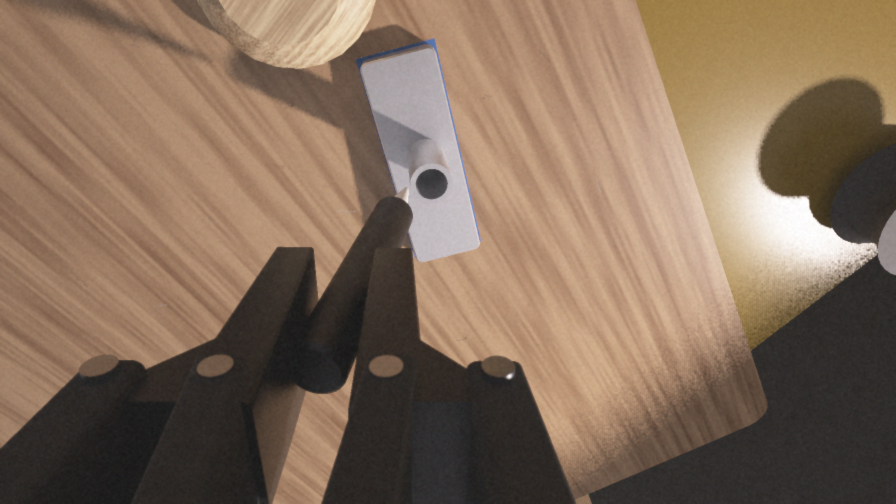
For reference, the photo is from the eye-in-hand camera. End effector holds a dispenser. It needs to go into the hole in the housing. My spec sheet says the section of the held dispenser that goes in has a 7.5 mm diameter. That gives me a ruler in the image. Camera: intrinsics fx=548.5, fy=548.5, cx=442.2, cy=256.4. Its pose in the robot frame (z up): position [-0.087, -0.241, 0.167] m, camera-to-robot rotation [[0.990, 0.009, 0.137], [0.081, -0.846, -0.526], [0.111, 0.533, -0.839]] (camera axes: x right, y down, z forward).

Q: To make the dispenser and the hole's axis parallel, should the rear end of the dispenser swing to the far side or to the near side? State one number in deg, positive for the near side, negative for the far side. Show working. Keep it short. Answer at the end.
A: Tip at (406, 189)
50 mm back along its center line: (370, 259)
If it were straight, that would be at (413, 262)
The difference has a component of 7.0 px to the near side
At about 3.68 px/mm, that's 7.0 / 3.68 = 1.9 mm
Its rear end leans asin(1.9 / 50) = 2° that way, so its tip points to the far side
So: -2
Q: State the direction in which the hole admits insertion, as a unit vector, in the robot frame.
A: [0.03, -0.08, -1.00]
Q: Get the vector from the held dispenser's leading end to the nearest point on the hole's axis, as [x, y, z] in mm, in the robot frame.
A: [8.3, 1.1, 0.1]
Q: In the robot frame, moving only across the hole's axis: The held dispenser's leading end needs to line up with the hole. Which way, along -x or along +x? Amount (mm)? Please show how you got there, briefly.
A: Move right ≈ 8.3 mm, along [0.98, 0.20, 0.01]
Move to the far side ≈ 0.6 mm, along [0.20, -0.98, 0.08]
x: 8.3 × 0.98 + 0.6 × 0.2 = 8.3 mm
So: 8.3 mm +x
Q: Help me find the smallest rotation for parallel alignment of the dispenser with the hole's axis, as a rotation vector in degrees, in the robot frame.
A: [0, 12, -1]
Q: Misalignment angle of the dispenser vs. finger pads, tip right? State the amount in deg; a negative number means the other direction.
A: +8
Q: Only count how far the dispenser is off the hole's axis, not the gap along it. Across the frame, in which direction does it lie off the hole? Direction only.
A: left
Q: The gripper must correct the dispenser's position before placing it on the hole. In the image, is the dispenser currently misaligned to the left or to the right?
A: To the left
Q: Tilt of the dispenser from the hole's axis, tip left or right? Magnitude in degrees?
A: 12 deg right
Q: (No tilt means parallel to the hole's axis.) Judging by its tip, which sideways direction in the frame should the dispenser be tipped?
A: Left
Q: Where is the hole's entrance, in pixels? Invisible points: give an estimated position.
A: (431, 184)
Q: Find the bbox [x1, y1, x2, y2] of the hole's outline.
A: [415, 168, 447, 199]
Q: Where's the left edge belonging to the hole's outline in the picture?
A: (415, 186)
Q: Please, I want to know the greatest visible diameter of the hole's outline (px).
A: 32
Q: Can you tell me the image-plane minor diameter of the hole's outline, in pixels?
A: 30
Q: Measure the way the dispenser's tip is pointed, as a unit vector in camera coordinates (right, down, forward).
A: [0.11, -0.45, 0.89]
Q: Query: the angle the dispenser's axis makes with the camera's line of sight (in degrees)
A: 22
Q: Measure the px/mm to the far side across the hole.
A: 2.9
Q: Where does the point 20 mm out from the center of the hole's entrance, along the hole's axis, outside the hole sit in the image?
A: (436, 207)
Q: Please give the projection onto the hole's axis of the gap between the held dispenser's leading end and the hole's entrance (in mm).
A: 2.5
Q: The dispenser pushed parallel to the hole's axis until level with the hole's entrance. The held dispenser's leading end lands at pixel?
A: (406, 186)
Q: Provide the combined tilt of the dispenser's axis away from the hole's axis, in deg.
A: 12
